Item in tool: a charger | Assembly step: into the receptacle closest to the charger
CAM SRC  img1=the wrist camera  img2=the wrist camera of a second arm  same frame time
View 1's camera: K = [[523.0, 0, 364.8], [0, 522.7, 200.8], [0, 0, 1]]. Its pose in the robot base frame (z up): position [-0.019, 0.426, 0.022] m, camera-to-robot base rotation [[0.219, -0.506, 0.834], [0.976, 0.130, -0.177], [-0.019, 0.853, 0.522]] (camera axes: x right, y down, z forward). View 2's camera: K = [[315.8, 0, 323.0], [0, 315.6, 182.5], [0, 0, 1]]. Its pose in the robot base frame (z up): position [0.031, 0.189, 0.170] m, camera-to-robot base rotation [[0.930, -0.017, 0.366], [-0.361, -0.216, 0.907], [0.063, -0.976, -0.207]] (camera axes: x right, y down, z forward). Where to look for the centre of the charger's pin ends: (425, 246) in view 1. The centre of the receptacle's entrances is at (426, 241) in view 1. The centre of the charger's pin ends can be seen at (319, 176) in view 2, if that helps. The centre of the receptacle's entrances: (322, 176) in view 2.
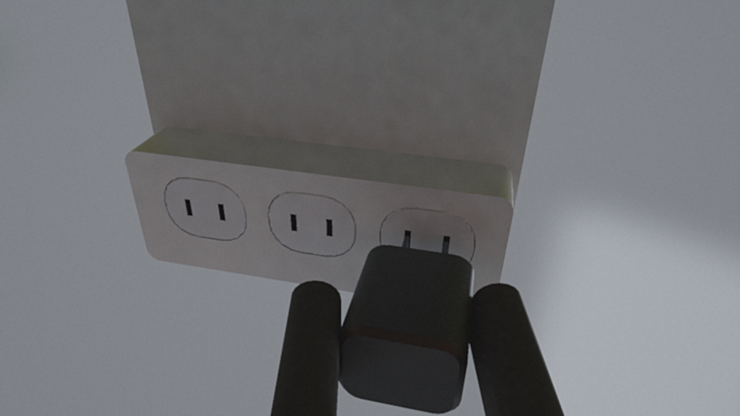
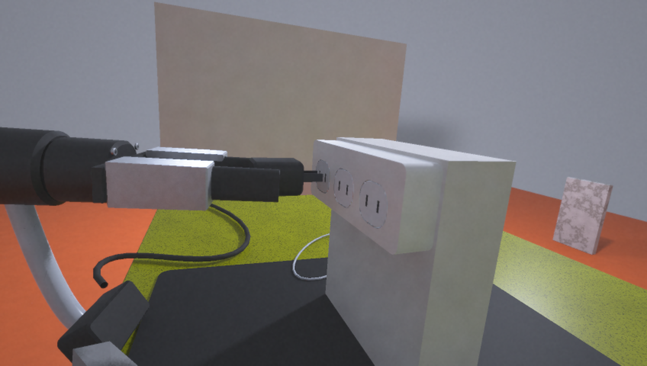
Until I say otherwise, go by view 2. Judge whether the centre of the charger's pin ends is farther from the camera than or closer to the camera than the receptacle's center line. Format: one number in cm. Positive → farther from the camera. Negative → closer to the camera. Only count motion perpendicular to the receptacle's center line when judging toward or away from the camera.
0.00
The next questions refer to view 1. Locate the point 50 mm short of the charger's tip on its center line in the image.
(401, 364)
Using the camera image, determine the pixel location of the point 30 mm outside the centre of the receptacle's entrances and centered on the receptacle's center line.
(413, 303)
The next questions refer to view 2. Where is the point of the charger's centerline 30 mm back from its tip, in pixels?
(282, 176)
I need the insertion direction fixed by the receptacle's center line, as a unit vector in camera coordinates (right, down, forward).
[0.93, -0.02, 0.37]
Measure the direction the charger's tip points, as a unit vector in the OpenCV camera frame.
[0.93, -0.02, 0.37]
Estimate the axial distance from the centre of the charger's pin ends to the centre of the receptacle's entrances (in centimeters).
0.21 cm
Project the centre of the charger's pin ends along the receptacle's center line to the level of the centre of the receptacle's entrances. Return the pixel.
(322, 176)
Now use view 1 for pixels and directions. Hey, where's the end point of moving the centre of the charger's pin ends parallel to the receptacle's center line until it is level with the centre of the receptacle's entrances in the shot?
(426, 242)
